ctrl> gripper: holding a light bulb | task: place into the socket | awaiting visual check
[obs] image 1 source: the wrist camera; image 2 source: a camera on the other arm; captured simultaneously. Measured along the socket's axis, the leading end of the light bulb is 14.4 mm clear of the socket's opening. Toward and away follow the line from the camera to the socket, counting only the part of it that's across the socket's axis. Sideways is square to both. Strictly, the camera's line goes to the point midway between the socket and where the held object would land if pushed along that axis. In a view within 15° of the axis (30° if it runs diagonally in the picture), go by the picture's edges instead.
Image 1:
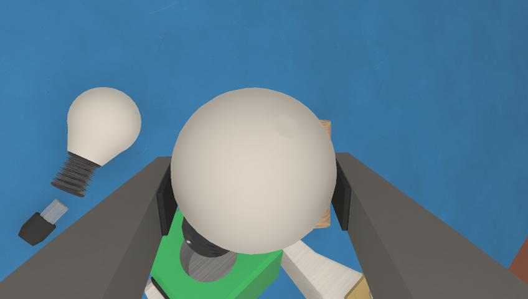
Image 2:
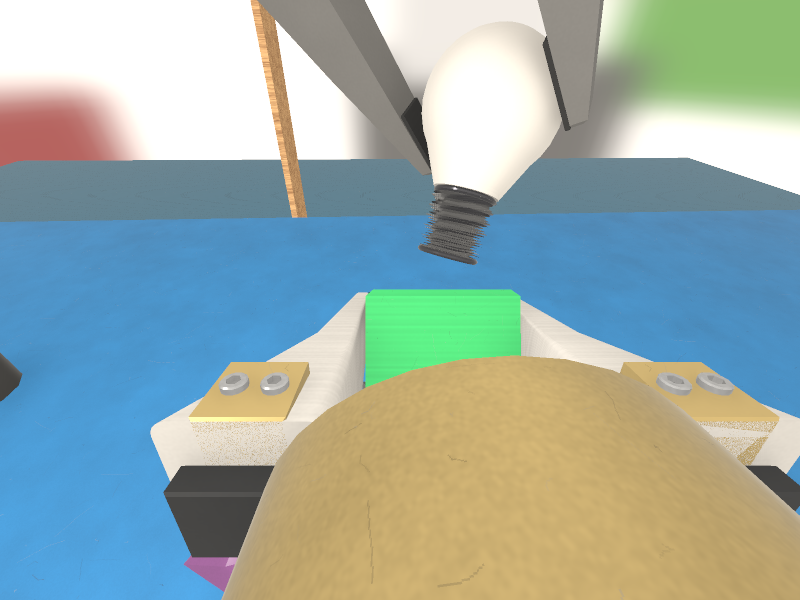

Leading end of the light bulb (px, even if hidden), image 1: (210, 229)
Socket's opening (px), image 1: (208, 252)
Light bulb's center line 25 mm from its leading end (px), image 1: (226, 207)
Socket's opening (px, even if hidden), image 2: (433, 291)
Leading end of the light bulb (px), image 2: (446, 257)
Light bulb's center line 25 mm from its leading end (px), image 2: (464, 195)
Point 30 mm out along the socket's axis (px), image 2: (433, 217)
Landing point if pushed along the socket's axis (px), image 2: (446, 292)
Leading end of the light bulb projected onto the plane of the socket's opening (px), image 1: (214, 239)
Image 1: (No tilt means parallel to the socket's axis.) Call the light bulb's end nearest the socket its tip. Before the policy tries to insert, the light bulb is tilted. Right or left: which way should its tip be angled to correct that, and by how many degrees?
Right, 19 degrees
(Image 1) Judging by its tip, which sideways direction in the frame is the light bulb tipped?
Left
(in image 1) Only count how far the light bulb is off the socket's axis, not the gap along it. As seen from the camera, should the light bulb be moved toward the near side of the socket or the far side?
near
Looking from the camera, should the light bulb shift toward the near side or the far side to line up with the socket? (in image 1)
Near side
